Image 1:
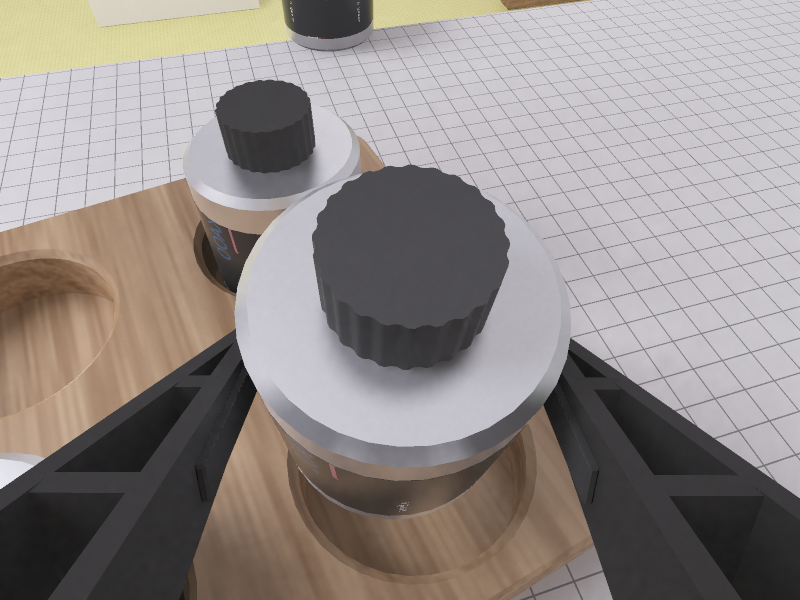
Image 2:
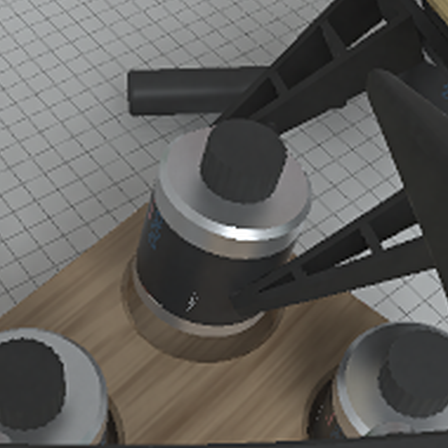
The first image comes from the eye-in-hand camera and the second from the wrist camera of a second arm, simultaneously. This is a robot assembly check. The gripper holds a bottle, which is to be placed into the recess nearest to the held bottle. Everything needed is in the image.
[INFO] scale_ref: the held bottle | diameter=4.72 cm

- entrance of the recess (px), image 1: [412, 447]
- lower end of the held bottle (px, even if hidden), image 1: [392, 405]
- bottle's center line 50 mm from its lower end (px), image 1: [405, 292]
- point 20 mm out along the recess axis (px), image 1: [415, 408]
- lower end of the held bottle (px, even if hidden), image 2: [201, 282]
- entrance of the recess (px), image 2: [204, 290]
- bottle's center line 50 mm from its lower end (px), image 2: [237, 177]
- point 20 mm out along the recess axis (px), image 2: [208, 257]
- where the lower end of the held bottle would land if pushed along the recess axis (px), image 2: [198, 304]
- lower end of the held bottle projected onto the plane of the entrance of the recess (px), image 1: [392, 432]
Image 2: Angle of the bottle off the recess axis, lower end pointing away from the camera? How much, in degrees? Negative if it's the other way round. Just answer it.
-6
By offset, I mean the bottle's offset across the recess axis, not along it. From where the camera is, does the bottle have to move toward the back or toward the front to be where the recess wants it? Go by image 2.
back
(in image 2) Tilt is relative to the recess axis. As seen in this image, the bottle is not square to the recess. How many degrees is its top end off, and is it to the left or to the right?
7 degrees, to the right
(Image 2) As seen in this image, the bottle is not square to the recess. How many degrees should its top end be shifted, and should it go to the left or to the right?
7 degrees, to the left
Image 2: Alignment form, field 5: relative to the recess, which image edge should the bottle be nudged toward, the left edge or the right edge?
Right edge
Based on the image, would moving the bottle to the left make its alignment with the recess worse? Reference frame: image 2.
Yes
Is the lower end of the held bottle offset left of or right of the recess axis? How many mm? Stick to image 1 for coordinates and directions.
left, 4.8 mm
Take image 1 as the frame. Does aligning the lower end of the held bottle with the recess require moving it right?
yes
